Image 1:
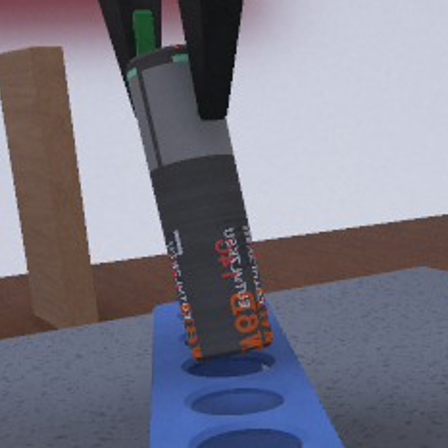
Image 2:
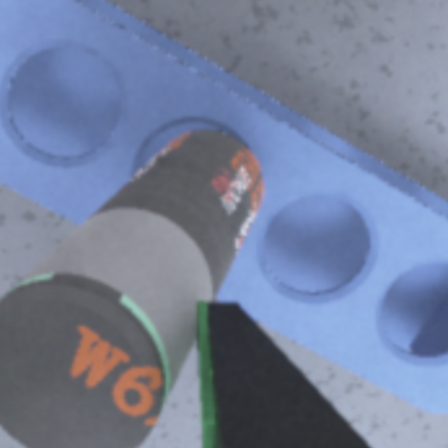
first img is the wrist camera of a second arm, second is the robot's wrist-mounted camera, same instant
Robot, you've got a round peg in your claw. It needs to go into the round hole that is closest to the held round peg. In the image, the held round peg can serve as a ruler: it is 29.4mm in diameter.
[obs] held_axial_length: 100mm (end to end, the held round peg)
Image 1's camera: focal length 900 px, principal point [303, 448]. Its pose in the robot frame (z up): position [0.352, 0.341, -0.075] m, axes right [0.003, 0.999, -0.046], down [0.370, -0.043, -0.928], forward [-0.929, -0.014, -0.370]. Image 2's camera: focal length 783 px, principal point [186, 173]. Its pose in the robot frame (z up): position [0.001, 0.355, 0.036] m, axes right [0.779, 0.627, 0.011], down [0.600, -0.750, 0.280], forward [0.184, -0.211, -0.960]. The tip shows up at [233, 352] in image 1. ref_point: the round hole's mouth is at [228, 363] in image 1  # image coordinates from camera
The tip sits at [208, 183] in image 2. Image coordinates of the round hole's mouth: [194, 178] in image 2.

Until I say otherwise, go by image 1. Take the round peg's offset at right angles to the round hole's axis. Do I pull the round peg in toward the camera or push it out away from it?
Push it out away from the camera, 3 mm.

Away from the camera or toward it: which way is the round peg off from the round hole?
toward

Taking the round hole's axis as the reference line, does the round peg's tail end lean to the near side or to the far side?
Far side

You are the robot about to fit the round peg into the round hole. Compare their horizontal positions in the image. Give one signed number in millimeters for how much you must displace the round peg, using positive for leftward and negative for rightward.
+2 mm

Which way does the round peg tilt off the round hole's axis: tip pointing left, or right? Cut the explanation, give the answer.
Right

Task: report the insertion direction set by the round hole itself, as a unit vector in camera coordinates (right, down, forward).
[0.05, 0.93, 0.37]

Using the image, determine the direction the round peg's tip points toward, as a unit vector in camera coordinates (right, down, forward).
[0.20, 0.96, 0.18]

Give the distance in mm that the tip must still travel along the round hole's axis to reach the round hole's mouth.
4 mm

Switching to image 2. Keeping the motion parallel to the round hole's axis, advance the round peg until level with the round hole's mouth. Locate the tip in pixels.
[208, 178]

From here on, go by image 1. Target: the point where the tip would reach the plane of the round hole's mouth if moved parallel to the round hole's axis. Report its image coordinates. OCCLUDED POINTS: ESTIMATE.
[234, 365]

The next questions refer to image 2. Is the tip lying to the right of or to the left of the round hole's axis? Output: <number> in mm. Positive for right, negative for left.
4
